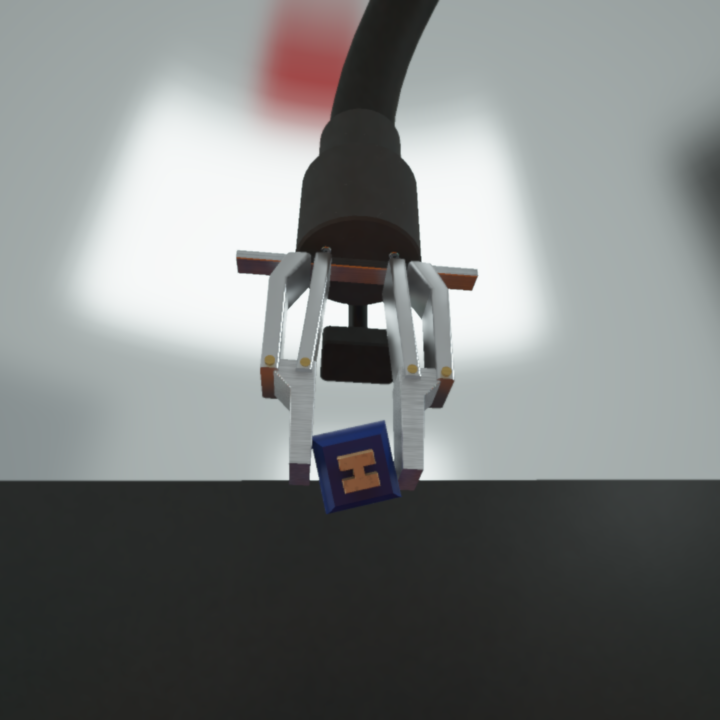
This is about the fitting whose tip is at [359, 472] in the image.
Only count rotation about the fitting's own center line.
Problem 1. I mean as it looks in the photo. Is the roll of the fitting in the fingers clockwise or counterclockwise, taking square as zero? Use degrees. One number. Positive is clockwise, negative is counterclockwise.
-16
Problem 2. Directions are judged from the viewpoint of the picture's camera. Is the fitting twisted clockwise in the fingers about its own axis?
no
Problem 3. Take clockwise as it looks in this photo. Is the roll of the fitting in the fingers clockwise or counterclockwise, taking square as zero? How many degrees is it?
16 degrees counterclockwise
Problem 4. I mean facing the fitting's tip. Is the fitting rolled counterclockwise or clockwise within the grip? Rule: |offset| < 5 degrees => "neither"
counterclockwise
